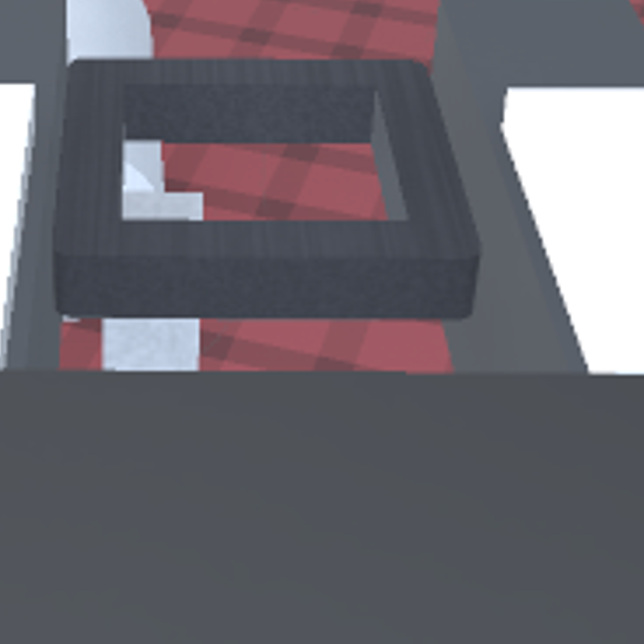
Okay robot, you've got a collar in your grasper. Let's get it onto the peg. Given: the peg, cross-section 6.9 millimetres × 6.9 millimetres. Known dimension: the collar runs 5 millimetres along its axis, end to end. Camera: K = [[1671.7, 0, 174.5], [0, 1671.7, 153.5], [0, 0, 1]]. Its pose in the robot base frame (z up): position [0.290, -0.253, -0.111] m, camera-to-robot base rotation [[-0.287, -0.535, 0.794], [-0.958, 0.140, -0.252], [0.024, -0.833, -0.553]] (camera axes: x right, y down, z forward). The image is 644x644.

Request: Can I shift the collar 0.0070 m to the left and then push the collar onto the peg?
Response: Not yet. Tilt the collar's upper end 3 degrees toward the viewer, pivoting on its bottom. Then make that move, and guide it straight on.
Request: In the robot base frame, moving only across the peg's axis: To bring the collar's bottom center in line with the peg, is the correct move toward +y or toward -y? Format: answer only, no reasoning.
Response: +y
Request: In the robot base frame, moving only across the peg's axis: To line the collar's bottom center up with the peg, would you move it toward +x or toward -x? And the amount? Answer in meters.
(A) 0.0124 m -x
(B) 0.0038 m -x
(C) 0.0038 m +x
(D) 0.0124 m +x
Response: C
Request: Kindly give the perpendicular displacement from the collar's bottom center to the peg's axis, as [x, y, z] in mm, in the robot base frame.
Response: [3.8, 6.1, 0.0]
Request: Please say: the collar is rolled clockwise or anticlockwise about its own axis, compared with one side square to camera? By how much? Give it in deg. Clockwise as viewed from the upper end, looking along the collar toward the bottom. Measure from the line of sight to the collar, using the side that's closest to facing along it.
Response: Anticlockwise, 4 degrees
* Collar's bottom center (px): x=254, y=209
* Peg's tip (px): x=154, y=219
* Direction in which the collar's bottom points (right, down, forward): [-0.01, 0.86, 0.51]
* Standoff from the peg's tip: 0.0024 m
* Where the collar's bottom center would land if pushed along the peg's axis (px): x=252, y=236
